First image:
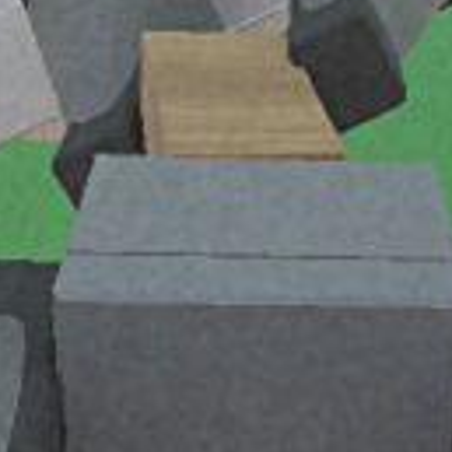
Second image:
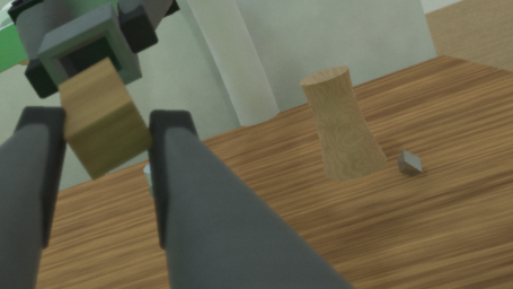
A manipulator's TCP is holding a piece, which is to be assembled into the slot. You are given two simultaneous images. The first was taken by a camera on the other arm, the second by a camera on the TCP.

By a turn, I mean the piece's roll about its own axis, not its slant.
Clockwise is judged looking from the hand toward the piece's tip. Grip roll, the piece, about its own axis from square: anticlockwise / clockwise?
Anticlockwise
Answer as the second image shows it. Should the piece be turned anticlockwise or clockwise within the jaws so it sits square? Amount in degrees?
Clockwise, 31°
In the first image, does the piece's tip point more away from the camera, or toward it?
Toward
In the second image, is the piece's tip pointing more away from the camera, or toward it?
Away
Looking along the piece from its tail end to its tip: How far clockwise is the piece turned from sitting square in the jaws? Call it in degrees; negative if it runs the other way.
-31
